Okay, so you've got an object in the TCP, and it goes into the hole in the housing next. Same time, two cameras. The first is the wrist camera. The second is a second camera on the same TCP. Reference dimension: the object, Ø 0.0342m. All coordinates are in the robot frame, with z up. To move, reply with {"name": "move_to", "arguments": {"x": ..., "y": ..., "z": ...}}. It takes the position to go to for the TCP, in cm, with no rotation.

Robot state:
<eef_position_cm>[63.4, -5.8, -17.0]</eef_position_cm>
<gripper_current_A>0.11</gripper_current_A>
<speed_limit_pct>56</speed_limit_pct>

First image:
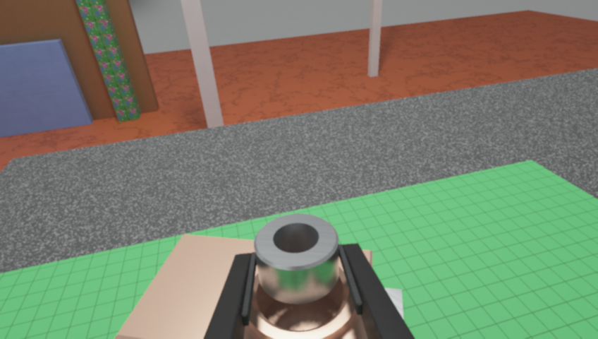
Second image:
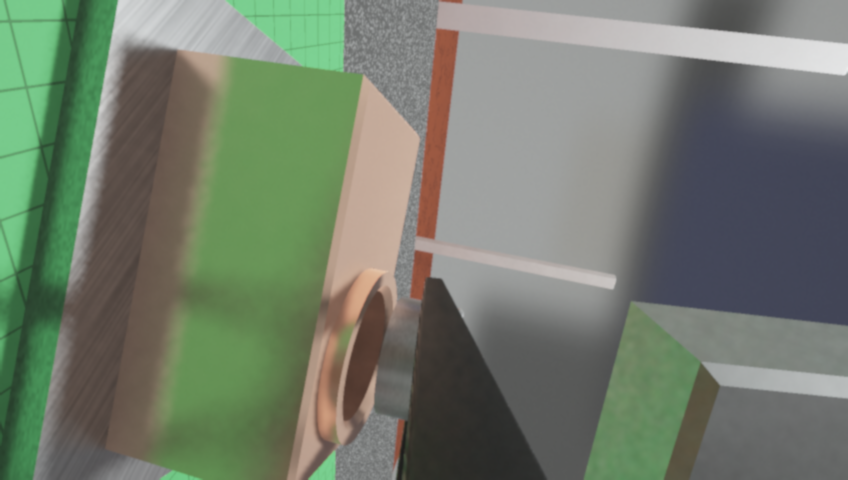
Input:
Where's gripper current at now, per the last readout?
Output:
0.11 A

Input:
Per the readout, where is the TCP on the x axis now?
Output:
63.4 cm

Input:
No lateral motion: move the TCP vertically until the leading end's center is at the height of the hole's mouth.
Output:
{"name": "move_to", "arguments": {"x": 63.4, "y": -5.8, "z": -17.5}}
